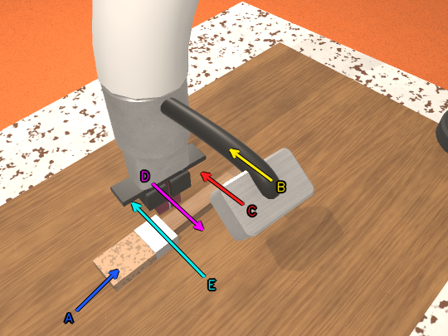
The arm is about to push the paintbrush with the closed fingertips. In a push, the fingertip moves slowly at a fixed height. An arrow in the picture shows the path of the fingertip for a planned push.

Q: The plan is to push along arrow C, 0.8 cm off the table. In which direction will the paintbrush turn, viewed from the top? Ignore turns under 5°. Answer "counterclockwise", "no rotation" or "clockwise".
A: counterclockwise
